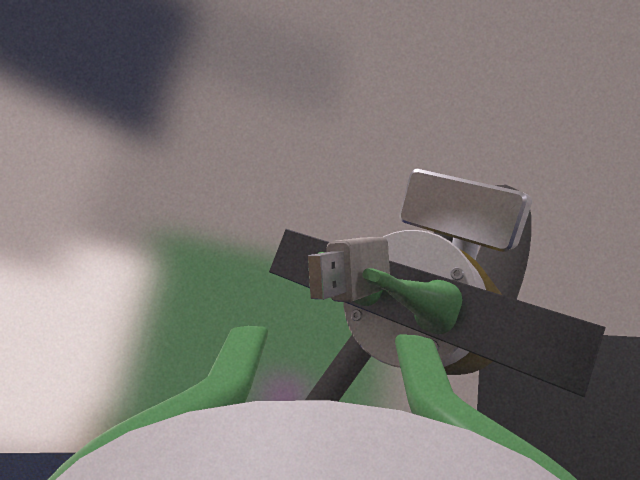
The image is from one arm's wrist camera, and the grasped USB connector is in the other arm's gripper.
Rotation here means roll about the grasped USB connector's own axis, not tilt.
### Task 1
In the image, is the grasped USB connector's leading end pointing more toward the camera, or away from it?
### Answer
Toward
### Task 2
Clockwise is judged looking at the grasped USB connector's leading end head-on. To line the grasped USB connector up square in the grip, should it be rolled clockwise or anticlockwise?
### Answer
Clockwise
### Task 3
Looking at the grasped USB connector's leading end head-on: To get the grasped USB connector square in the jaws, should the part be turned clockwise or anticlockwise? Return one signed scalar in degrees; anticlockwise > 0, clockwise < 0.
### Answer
-16
